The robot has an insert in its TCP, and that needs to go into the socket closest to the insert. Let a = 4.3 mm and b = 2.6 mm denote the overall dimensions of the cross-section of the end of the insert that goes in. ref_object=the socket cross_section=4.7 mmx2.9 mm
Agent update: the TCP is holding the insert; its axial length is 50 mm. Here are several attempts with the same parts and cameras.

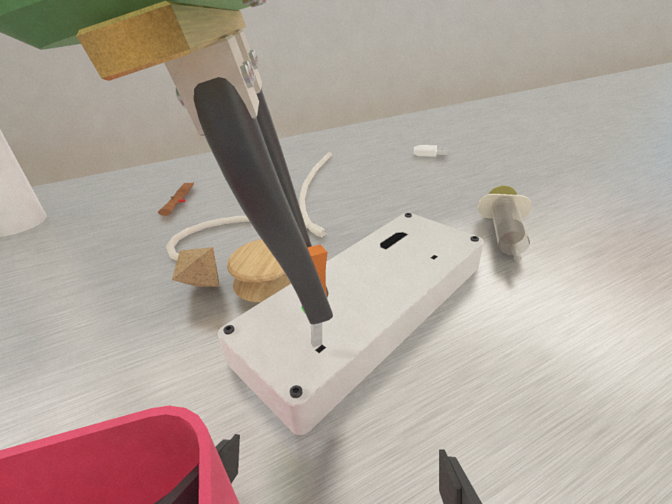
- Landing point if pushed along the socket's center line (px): (317, 349)

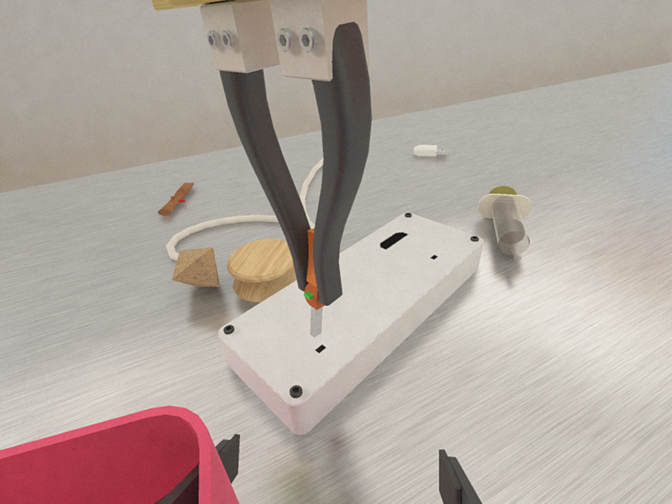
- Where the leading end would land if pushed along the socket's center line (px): (317, 350)

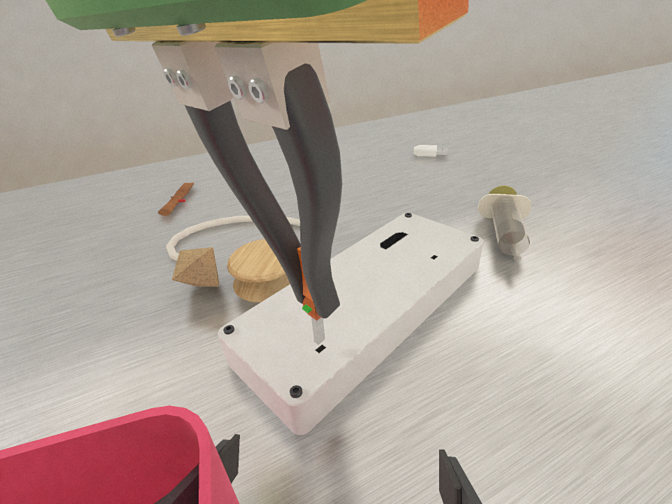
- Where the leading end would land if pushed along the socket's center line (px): (320, 348)

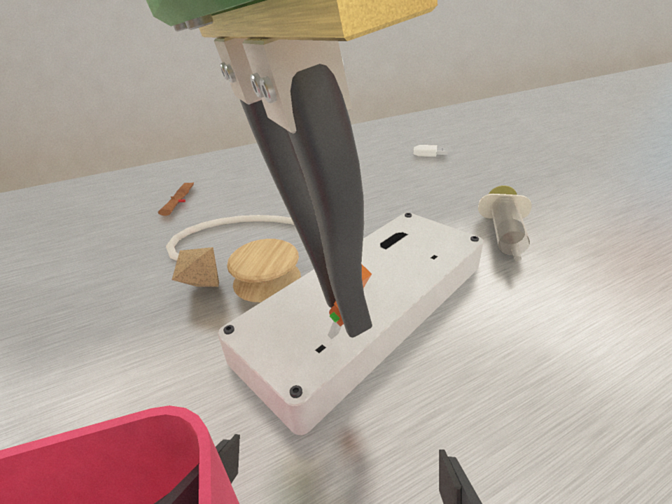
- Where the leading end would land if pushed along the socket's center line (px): (333, 344)

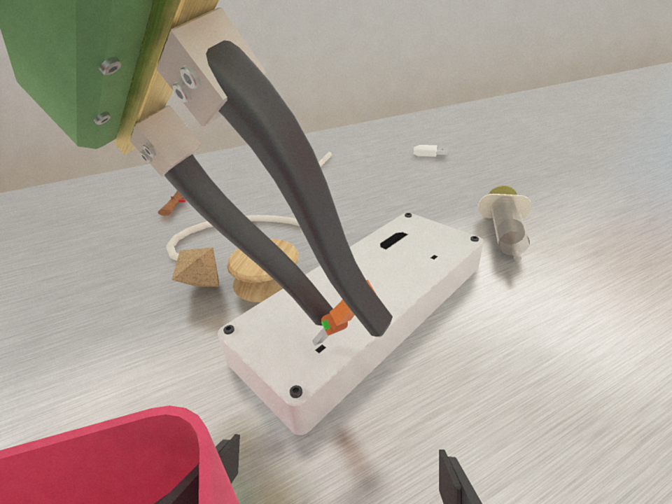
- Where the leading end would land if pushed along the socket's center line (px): (317, 346)

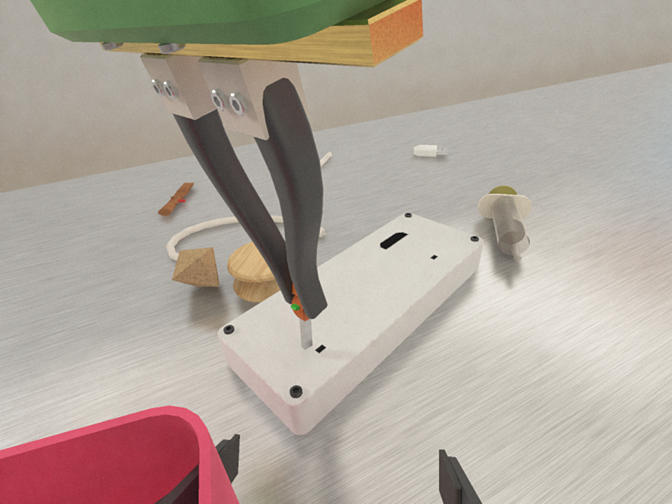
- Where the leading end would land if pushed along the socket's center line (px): (307, 351)

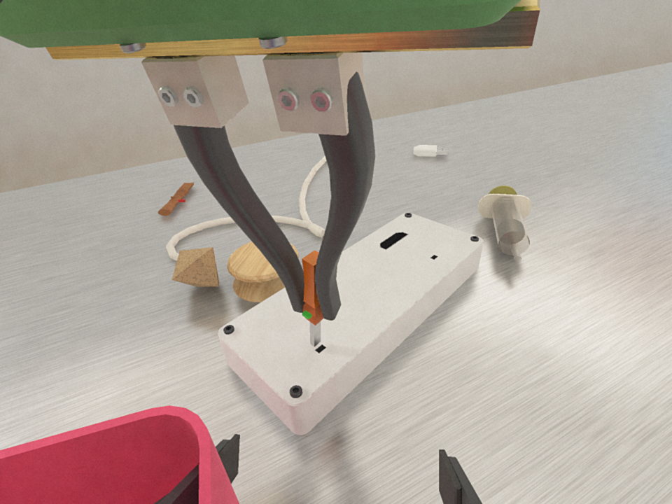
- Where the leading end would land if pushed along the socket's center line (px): (316, 346)

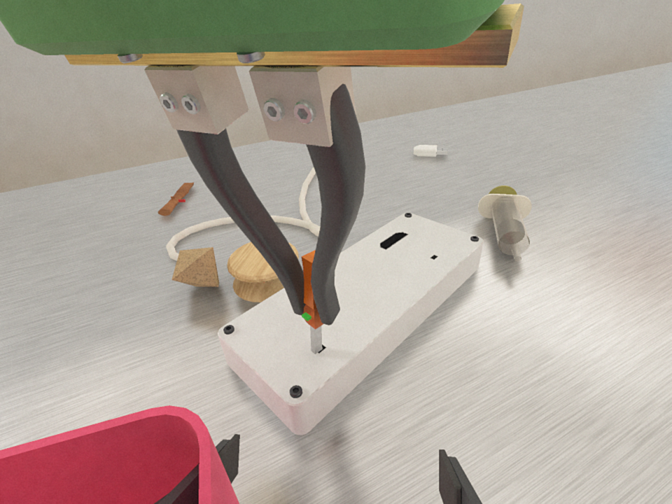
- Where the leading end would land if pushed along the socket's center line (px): (316, 351)
